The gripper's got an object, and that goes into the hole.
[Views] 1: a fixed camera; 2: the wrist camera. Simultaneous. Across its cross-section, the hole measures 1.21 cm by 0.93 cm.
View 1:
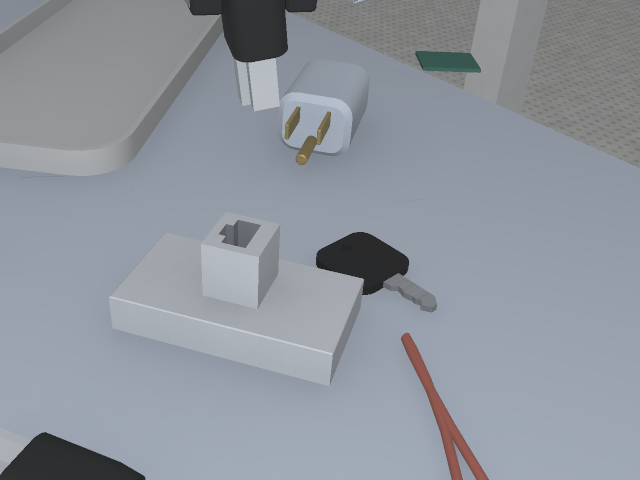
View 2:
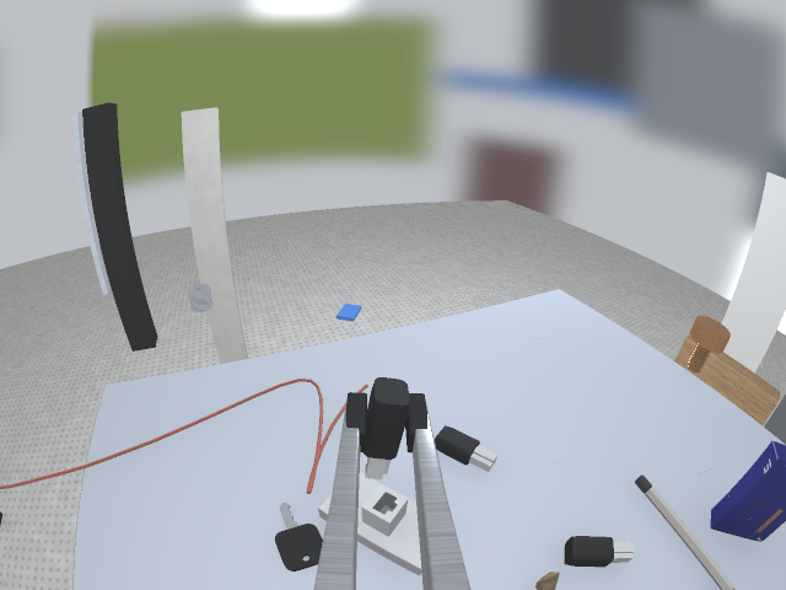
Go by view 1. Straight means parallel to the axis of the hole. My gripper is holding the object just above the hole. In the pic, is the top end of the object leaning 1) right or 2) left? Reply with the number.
2

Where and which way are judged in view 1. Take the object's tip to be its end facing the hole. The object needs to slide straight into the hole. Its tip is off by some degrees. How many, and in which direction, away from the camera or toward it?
9 degrees, away from the camera.

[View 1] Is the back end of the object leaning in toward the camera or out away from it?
toward

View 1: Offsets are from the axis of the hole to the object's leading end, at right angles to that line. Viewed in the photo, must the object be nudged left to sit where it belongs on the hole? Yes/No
Yes

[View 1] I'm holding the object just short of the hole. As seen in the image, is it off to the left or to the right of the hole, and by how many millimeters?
To the right, 4.7 mm

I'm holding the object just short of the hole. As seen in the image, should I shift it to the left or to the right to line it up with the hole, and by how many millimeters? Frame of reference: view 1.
To the left, 4.7 mm

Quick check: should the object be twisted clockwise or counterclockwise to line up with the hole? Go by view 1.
clockwise

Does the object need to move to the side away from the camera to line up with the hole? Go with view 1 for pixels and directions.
No
